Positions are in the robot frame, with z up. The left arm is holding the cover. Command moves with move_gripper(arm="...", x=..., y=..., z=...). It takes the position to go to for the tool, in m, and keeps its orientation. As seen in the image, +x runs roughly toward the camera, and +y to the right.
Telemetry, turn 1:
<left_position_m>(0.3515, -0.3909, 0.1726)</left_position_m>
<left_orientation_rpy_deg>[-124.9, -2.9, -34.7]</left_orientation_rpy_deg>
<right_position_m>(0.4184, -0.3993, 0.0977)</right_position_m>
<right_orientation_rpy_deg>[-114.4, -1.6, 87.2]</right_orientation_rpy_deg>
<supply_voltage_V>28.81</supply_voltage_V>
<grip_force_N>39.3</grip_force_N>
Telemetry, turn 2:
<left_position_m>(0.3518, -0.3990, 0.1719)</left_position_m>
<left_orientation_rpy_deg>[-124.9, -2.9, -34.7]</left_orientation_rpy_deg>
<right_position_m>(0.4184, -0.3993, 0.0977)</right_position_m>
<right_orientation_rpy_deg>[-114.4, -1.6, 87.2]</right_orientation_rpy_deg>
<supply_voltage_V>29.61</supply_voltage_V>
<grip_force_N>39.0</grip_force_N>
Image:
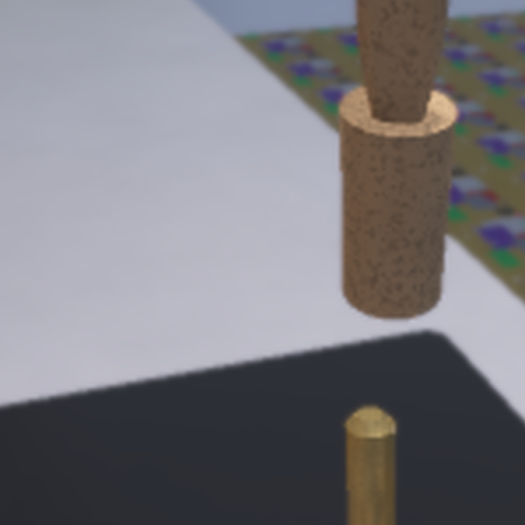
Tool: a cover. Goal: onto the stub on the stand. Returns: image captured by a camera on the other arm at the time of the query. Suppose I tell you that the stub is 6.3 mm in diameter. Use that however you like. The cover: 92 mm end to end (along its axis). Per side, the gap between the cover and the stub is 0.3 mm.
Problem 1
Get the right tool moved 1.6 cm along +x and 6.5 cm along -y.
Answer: move_gripper(arm="right", x=0.4344, y=-0.4643, z=0.0977)
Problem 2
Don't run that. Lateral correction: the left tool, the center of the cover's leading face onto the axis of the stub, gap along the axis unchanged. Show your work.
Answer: Now at (0.3518, -0.3990, 0.1719)
Move by (0.0113, -0.0030, 0.0000)
x: 0.3518 + 0.0113 = 0.3631
y: -0.3990 - 0.0030 = -0.4020
z: 0.1719 + 0.0000 = 0.1719
So: move_gripper(arm="left", x=0.3631, y=-0.4020, z=0.1719)
